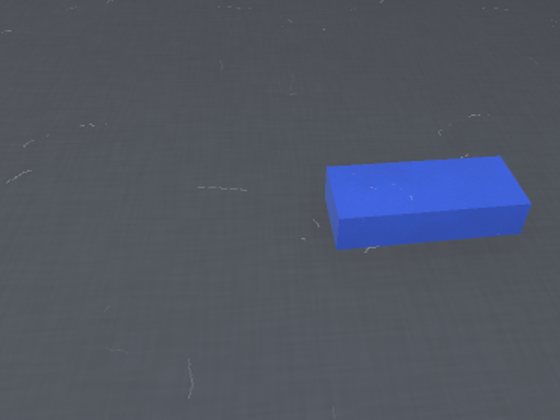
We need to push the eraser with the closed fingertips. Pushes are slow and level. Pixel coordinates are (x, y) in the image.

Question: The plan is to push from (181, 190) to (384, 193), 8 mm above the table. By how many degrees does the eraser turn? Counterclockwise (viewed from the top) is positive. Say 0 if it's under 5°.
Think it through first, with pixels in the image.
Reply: In the image, it goes mostly right.
The center of mass is at (423, 200). Projected to the push's height, it's at (424, 195).
The push's line passes through the center of mass.
Pushing right, through the center of mass, slides it with almost no turn.
Answer: 0
